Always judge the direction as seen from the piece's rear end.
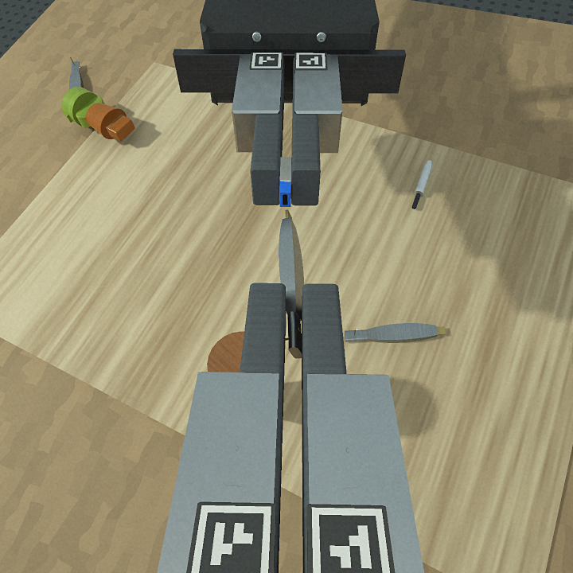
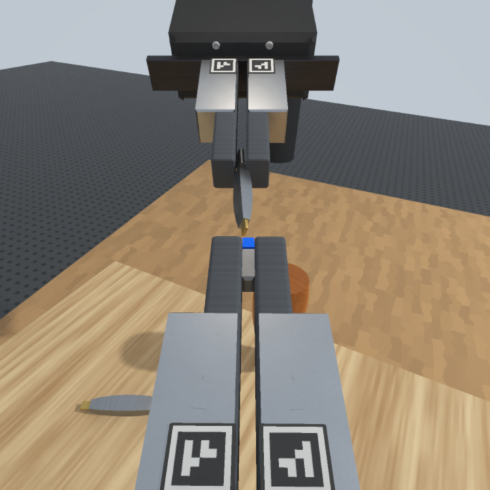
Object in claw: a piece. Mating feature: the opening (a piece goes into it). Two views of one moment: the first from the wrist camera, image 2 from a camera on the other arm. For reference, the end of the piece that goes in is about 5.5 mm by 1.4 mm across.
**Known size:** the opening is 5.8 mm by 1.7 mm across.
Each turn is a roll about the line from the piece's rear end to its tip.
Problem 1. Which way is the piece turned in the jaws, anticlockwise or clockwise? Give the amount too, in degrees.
anticlockwise, 19.9 degrees

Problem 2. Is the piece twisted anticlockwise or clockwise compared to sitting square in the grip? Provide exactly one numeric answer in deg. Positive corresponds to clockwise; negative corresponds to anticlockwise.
-19.9
